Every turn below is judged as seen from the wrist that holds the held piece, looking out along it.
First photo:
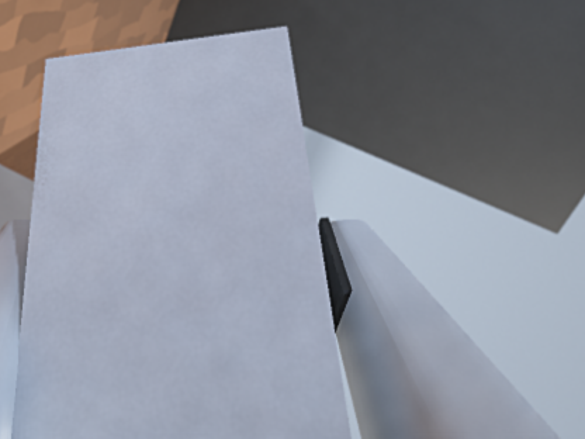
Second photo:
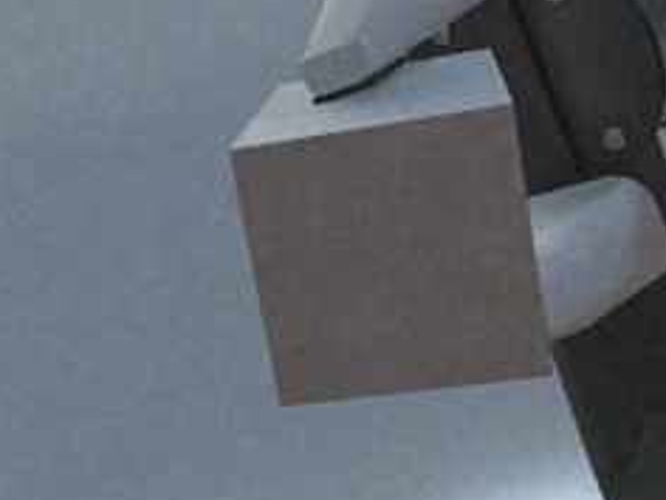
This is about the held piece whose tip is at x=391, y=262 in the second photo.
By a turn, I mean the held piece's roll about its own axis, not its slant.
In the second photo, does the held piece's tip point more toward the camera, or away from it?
Toward
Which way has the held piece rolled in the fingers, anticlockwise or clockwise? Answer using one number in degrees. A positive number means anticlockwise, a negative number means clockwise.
13
